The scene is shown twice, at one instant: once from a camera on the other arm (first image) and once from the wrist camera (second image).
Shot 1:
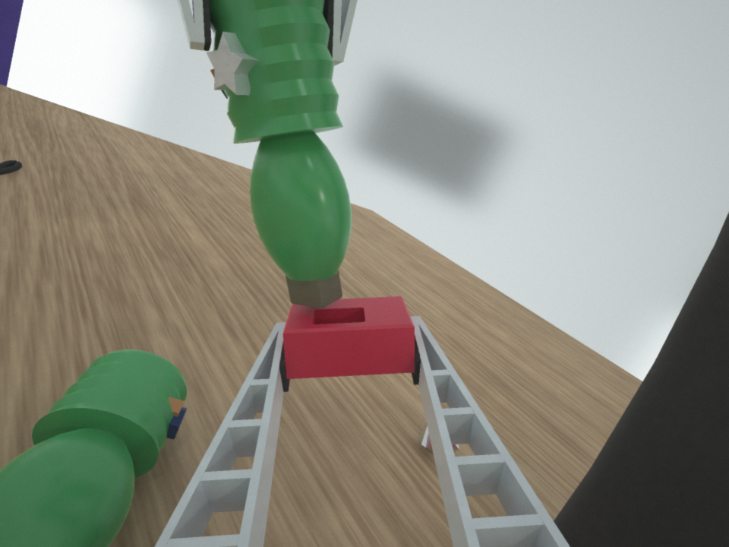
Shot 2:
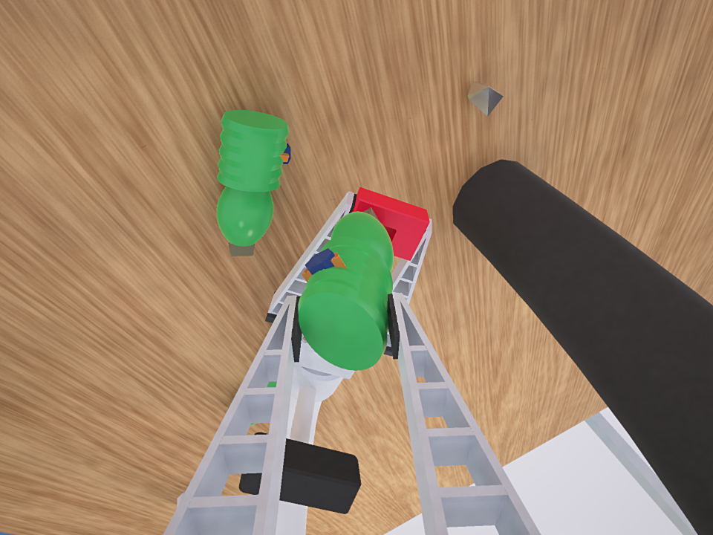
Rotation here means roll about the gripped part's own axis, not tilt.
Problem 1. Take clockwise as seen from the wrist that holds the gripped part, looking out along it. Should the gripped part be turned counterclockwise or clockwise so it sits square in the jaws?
Clockwise
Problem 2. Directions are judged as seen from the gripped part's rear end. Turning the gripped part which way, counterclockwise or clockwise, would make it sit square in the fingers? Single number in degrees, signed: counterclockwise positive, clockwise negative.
-31
